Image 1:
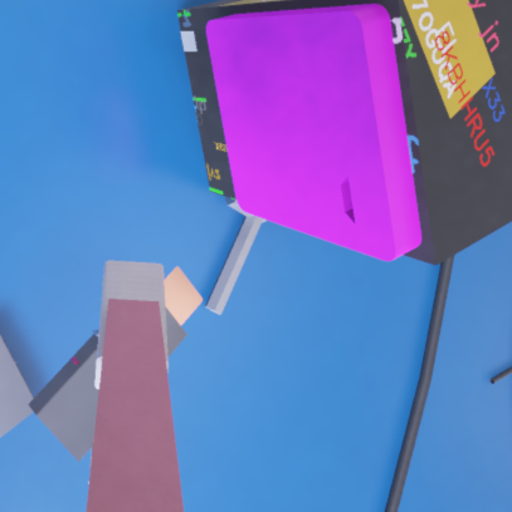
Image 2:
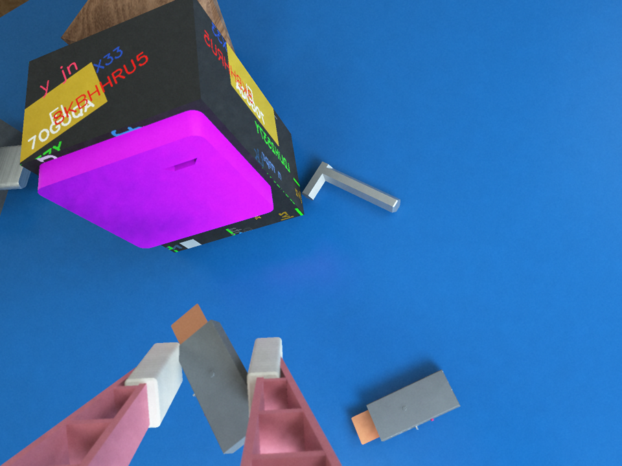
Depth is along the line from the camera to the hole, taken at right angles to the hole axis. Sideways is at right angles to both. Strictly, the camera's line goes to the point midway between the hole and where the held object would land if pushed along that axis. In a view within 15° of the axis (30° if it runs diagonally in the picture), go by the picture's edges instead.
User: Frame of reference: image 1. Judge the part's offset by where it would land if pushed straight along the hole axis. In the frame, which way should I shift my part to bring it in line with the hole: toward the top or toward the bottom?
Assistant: top
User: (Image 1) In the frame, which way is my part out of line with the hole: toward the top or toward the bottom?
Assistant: bottom
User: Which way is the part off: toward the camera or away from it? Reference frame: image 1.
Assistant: Toward the camera, 3 mm.
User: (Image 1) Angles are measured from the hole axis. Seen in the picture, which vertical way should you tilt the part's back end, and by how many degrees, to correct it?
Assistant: Up, 22°
